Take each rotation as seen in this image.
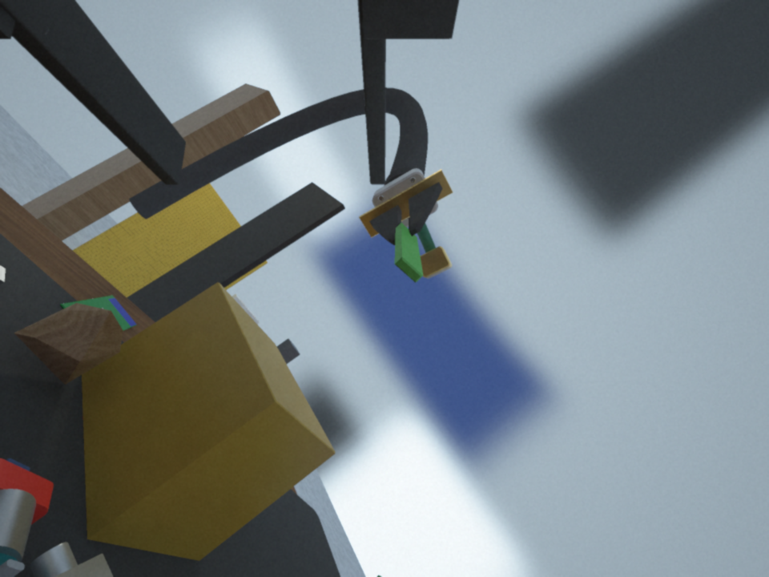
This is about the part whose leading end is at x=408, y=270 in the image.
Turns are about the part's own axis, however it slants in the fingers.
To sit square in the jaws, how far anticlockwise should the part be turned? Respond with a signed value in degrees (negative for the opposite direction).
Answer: -18
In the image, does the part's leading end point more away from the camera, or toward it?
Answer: toward
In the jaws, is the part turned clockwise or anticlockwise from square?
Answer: anticlockwise
